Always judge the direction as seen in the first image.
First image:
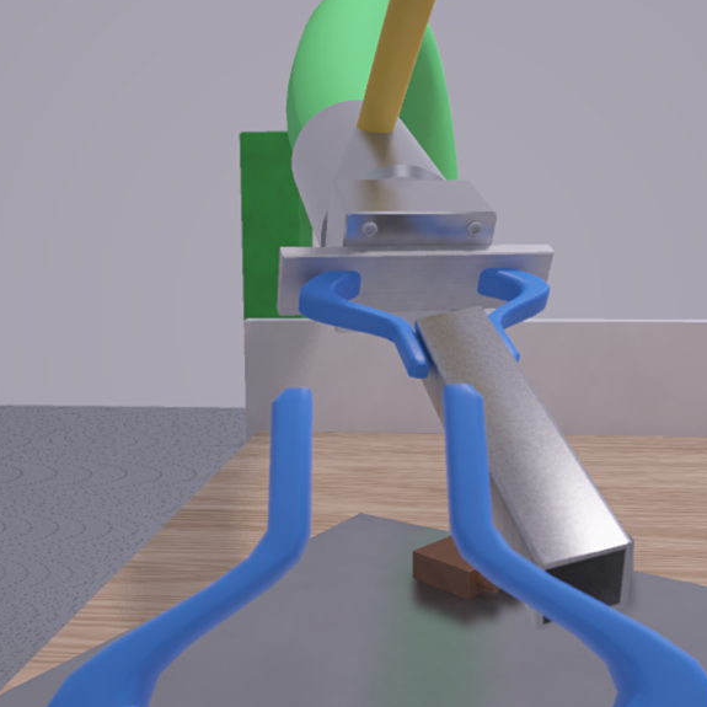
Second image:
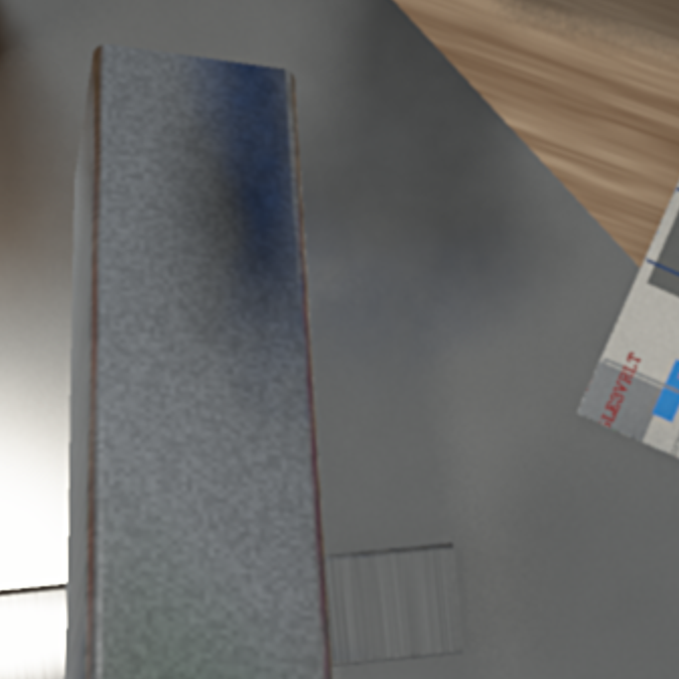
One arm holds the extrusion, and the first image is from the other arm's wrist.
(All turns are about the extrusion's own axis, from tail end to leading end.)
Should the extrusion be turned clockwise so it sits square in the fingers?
yes
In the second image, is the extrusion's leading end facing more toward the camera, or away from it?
away
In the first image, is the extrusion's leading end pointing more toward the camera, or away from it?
toward
